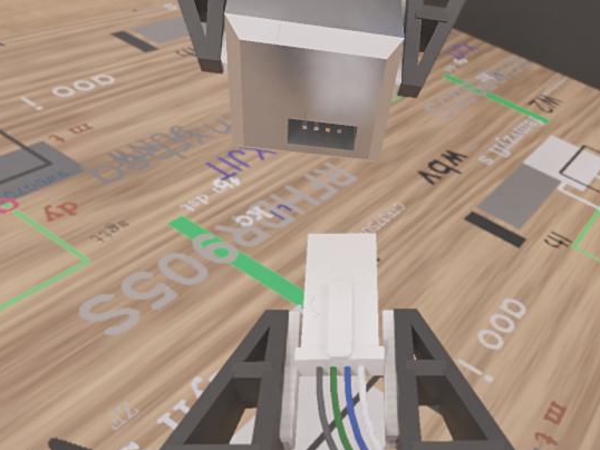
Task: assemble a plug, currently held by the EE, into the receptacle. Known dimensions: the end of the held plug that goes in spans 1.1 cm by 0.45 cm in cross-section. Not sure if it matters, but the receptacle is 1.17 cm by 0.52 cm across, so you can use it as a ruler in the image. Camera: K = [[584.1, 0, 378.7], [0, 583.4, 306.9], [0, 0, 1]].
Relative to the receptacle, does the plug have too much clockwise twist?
No.
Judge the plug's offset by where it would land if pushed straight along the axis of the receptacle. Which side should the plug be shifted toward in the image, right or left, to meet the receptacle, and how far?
Left, 4.1 mm
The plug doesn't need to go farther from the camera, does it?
No, it doesn't.
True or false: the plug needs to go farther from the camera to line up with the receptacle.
False
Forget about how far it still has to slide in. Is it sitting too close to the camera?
No
